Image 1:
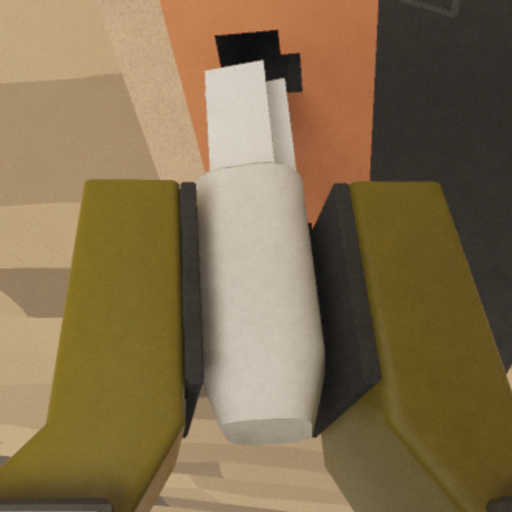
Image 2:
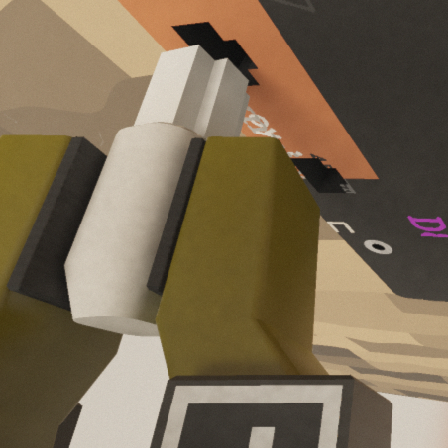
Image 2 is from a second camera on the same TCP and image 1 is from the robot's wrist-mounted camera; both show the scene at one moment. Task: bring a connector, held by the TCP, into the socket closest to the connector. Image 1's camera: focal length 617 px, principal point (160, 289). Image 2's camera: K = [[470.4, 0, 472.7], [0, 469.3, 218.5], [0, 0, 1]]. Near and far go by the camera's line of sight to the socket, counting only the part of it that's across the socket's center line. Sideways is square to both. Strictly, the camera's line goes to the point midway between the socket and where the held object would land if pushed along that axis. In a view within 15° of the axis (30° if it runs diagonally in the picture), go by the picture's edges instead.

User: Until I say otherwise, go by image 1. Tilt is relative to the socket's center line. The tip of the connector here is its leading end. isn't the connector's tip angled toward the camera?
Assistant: yes
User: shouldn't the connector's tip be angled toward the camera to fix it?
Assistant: no
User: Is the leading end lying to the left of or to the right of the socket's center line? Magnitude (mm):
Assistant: Left, 1.0 mm
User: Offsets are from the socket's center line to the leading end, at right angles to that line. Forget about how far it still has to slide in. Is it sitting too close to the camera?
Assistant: No
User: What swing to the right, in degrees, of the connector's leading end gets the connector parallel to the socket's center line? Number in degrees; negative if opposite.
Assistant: 11
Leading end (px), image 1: (239, 99)
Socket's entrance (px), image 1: (252, 76)
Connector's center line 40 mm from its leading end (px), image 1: (266, 428)
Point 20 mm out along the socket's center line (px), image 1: (230, 205)
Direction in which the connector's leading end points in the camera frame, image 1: [-0.01, -0.90, 0.44]
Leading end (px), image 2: (208, 74)
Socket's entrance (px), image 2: (217, 57)
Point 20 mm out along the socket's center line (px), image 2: (151, 154)
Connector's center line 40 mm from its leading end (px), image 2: (130, 324)
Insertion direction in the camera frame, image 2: [0.19, -0.85, 0.50]
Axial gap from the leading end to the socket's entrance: 2.6 mm
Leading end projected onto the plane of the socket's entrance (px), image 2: (216, 63)
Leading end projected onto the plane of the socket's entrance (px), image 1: (242, 85)
